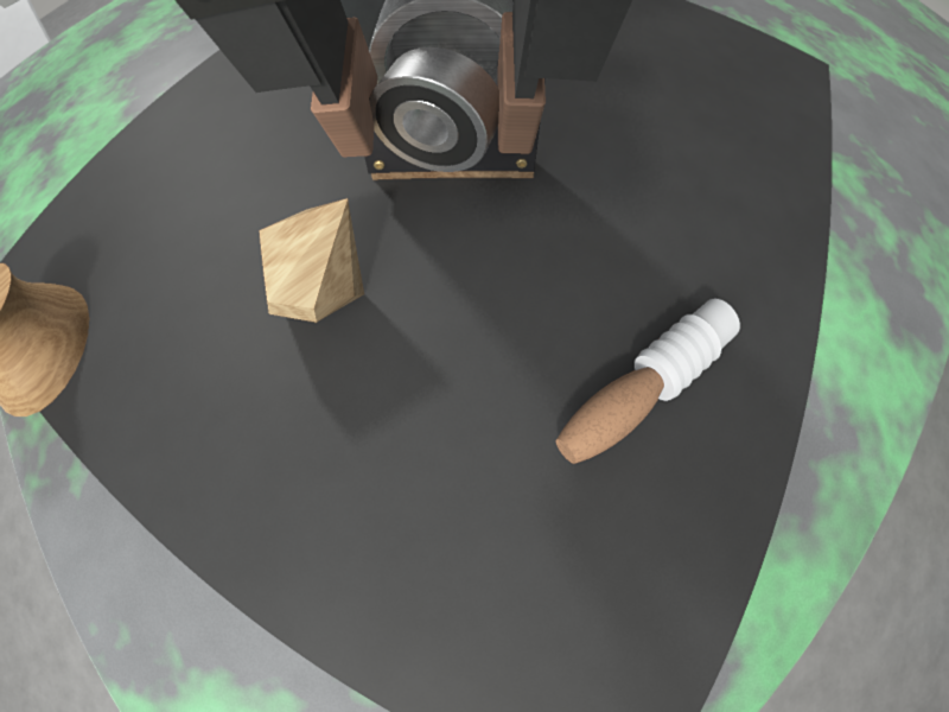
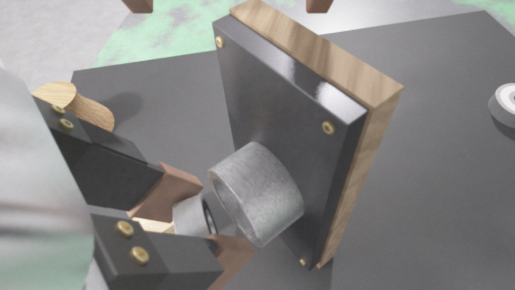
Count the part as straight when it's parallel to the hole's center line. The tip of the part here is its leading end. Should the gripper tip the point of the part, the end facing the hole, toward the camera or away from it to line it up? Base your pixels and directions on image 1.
Away from it

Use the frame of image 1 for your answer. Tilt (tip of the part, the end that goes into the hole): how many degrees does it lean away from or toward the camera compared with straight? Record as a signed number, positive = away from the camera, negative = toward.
-7.1°

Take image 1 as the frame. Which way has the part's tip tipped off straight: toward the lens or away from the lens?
Toward the lens, by 7.1°.

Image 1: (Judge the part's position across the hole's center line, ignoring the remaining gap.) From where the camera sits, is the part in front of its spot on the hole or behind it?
behind

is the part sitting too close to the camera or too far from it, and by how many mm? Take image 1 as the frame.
too far from the camera, 3.3 mm

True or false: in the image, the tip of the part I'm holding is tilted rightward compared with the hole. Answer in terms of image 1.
True

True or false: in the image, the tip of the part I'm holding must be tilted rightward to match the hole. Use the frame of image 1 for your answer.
False
